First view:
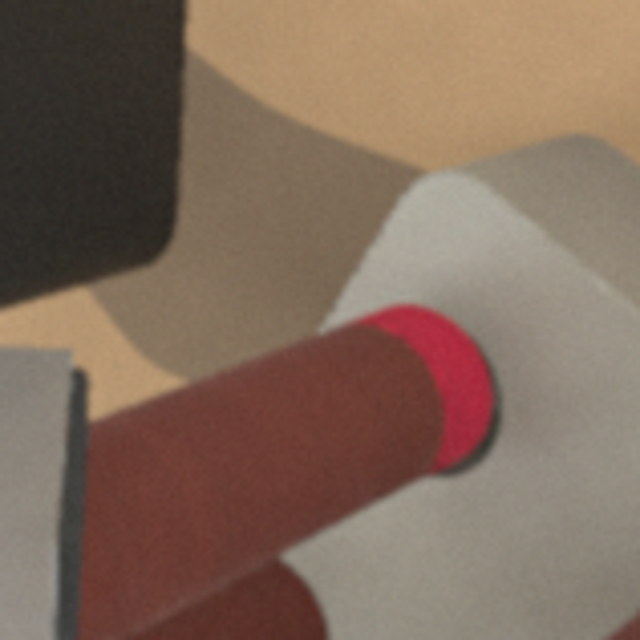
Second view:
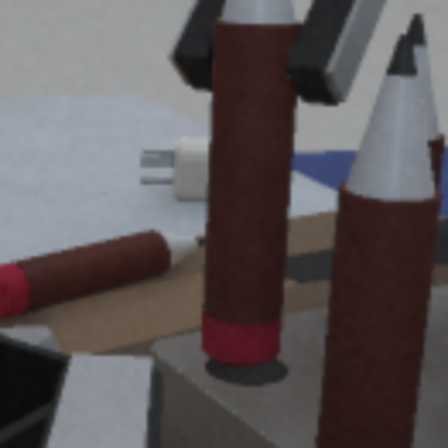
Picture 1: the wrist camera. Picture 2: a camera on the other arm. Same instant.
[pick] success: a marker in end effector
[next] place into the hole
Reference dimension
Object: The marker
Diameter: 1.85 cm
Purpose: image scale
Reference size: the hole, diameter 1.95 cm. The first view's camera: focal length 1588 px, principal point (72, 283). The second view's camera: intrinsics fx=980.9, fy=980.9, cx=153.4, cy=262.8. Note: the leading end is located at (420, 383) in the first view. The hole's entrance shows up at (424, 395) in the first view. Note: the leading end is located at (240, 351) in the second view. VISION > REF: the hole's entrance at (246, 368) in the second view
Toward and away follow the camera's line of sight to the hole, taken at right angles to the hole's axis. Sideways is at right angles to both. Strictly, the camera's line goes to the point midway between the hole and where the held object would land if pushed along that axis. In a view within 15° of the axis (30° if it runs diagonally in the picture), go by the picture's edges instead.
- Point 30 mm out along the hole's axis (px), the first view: (263, 470)

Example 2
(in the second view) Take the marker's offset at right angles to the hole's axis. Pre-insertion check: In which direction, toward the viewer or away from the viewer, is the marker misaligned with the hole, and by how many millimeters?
Away from the viewer, 2 mm

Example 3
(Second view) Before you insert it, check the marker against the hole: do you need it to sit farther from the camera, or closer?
Closer
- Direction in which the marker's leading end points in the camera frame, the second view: [-0.02, 0.95, 0.31]
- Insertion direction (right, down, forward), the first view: [0.69, -0.20, 0.70]
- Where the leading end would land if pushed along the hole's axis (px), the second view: (239, 363)
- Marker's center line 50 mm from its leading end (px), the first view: (118, 521)
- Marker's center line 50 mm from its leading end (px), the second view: (251, 140)
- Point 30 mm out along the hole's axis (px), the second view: (253, 245)
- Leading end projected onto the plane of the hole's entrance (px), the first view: (435, 376)
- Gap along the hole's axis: 3 mm
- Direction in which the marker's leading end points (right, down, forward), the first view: [0.69, -0.20, 0.70]

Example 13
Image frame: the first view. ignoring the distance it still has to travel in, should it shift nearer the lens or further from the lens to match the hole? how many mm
further from the lens, 3 mm

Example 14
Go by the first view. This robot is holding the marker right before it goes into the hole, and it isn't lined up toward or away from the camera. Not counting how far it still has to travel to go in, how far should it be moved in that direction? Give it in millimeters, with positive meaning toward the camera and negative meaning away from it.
-3 mm
